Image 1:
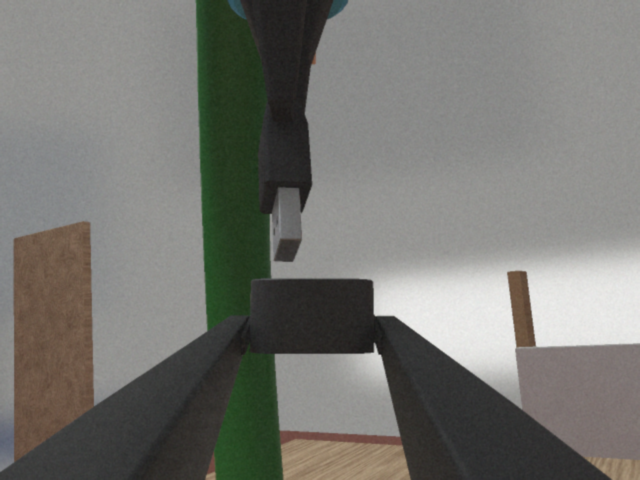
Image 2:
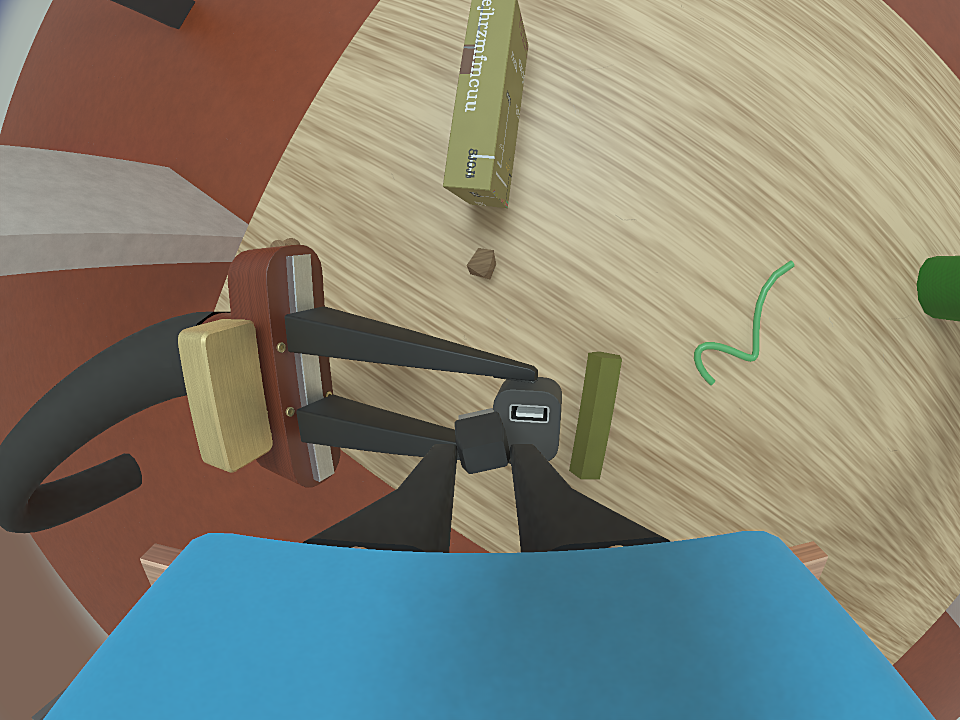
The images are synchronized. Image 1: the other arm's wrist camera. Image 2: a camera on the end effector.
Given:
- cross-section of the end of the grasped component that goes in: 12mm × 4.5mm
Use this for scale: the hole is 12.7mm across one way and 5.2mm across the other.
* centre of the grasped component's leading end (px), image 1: (287, 251)
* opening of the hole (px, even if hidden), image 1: (289, 281)
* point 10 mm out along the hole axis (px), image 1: (290, 240)
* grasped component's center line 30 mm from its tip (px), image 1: (281, 131)
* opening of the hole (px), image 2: (529, 413)
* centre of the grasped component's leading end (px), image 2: (476, 417)
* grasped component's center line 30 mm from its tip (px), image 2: (484, 452)
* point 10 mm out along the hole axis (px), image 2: (526, 425)
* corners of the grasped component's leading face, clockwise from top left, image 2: (458, 415), (492, 407), (495, 419), (461, 427)
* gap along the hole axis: 5.3 mm
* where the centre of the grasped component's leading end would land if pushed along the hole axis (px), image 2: (479, 411)
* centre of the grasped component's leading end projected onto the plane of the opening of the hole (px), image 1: (287, 276)

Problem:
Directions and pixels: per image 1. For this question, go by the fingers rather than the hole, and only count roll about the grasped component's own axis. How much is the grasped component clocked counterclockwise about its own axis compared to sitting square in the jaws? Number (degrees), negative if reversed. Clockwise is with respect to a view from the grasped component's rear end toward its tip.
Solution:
+12

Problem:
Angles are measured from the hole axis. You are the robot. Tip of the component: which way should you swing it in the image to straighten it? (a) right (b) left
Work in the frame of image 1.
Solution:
b

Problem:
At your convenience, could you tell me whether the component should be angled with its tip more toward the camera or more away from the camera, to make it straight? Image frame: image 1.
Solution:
Away

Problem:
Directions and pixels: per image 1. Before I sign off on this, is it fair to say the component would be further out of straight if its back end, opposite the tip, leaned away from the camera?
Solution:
Yes

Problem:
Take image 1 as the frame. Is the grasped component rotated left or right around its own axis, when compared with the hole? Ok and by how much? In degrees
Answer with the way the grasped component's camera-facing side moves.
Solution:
right, 12°

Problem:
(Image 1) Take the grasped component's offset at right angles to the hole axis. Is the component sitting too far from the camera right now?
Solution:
No

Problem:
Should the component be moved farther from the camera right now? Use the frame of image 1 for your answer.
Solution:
Yes

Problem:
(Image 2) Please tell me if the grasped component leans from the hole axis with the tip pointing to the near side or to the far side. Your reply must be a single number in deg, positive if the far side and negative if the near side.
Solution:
+9

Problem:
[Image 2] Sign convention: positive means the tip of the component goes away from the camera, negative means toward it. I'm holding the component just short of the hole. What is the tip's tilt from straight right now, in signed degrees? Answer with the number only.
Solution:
9
